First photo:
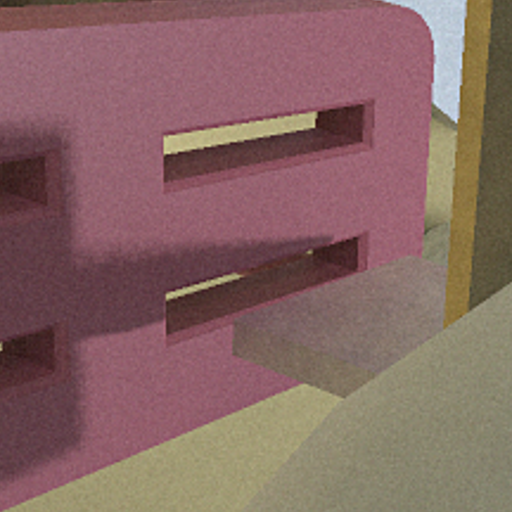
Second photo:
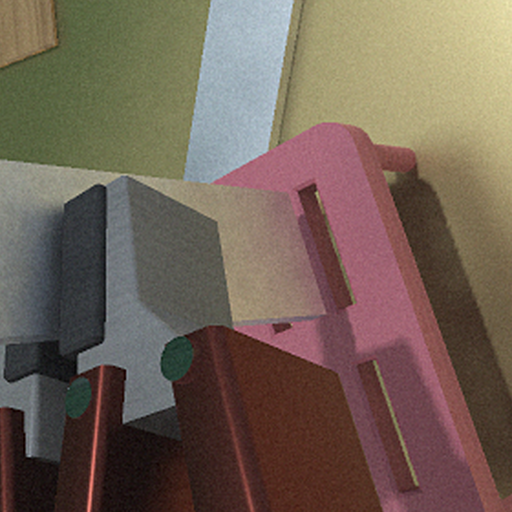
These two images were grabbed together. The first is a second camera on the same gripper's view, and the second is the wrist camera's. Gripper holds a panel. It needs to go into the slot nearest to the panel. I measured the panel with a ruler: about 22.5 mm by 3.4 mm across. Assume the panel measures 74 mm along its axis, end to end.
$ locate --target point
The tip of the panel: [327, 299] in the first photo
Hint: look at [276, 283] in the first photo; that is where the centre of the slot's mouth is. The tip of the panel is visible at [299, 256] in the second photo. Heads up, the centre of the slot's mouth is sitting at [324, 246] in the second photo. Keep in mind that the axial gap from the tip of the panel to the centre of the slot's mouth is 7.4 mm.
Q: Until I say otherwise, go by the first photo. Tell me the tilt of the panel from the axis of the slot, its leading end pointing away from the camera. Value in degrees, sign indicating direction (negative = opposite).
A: -2

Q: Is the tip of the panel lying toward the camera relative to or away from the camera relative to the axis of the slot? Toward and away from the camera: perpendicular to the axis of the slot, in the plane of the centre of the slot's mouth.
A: Toward

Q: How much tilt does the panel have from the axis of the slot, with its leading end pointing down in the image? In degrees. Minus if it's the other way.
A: 0

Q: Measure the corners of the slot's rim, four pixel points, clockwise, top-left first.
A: [171, 296], [364, 237], [362, 273], [172, 338]

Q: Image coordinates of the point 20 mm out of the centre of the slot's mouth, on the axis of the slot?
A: [447, 345]

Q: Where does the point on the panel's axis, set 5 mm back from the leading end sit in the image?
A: [371, 316]

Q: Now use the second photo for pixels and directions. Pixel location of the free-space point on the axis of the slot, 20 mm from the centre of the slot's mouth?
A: [259, 248]

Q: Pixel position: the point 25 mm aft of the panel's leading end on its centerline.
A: [213, 254]

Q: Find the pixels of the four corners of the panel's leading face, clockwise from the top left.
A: [273, 200], [288, 192], [327, 314], [310, 320]

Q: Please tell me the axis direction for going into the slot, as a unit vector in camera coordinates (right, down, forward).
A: [0.68, -0.06, 0.73]

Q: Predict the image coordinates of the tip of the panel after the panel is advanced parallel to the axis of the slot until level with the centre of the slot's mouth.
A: [322, 254]

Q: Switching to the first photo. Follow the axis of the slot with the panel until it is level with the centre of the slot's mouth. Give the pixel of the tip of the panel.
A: [265, 277]
